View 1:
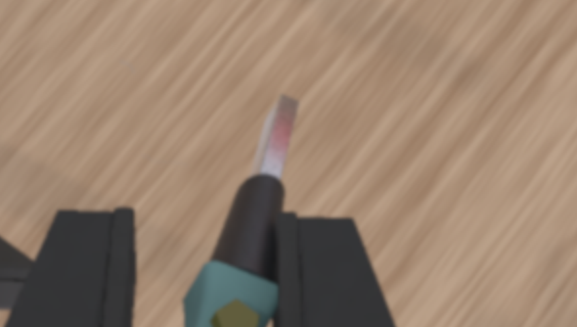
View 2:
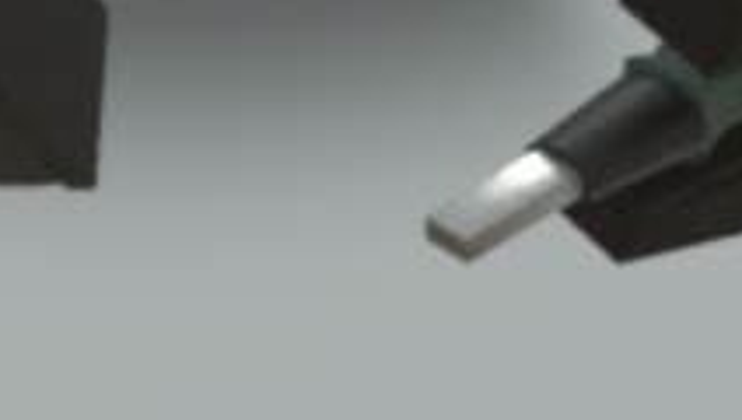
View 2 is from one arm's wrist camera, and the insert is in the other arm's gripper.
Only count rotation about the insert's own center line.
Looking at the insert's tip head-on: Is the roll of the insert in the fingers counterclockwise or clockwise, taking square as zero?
counterclockwise
